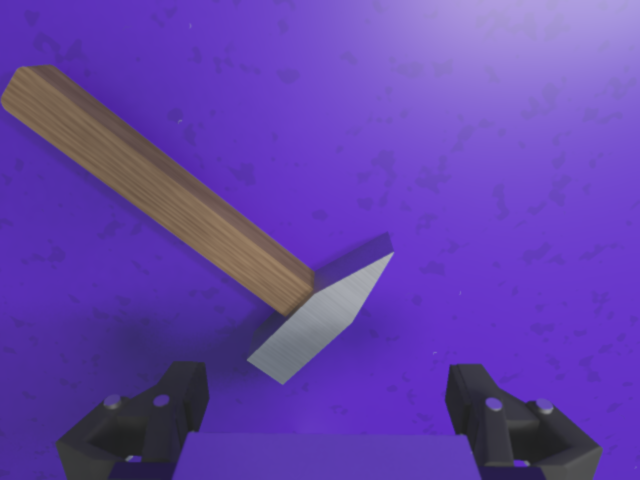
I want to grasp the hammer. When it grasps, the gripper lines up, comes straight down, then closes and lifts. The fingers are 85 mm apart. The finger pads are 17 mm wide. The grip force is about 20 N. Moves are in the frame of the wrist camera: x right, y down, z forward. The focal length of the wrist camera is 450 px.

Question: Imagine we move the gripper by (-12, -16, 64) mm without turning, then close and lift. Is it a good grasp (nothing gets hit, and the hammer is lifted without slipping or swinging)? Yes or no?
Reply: Yes
